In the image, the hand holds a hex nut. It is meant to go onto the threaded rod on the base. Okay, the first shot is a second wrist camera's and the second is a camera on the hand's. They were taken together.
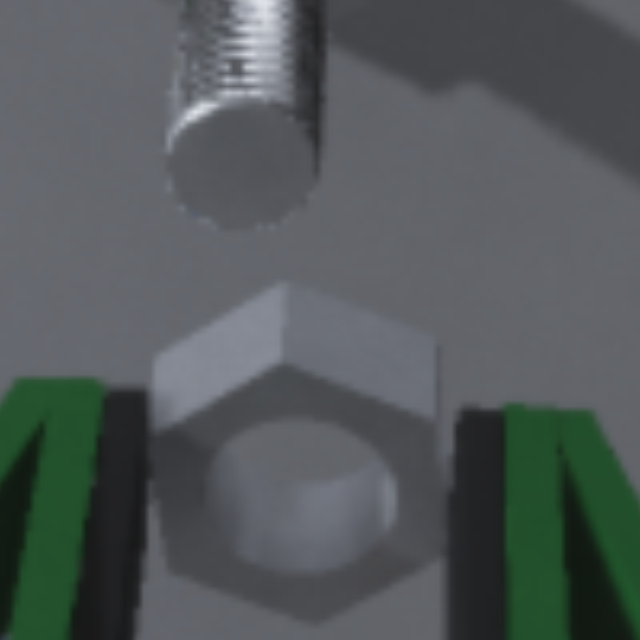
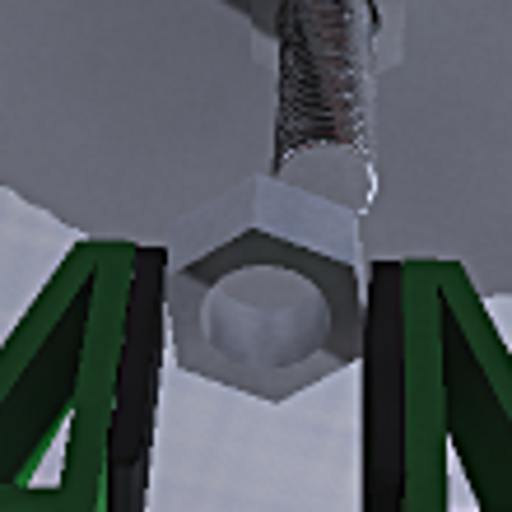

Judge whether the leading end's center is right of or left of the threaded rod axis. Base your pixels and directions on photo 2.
Left
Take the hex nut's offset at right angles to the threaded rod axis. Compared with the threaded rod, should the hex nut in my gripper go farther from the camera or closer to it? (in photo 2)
It should go farther from the camera.
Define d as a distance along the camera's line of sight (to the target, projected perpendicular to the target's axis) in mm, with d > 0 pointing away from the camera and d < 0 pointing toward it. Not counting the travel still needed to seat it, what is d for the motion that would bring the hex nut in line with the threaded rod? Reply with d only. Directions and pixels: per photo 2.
3.8
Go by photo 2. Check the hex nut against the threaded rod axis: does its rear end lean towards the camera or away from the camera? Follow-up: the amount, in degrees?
0 degrees
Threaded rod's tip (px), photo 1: (240, 167)
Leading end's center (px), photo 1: (304, 409)
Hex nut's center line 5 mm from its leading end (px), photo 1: (300, 473)
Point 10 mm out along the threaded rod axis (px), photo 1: (228, 278)
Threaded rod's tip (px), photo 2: (324, 186)
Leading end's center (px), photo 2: (268, 259)
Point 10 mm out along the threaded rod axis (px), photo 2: (322, 264)
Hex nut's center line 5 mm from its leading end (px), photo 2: (265, 302)
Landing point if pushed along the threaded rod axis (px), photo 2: (274, 142)
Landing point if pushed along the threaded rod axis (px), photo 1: (315, 235)
